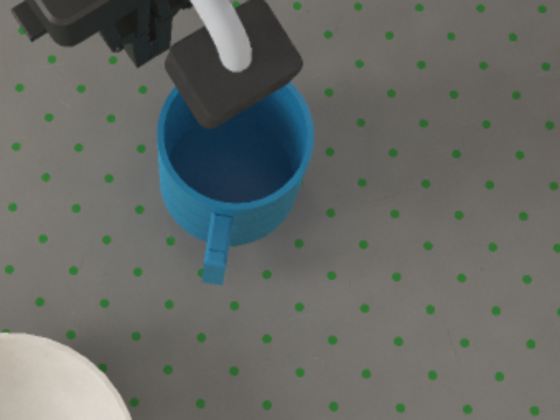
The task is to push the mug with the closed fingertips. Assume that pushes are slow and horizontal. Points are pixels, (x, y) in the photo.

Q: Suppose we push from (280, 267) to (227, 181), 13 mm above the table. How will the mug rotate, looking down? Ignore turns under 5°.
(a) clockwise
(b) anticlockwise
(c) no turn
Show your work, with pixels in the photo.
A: In the photo, it goes mostly up.
The center of mass is at (229, 170). Projected to the push's height, it's at (228, 182).
The push's line passes through the center of mass.
Pushing up, through the center of mass, slides it with almost no turn.
Answer: c
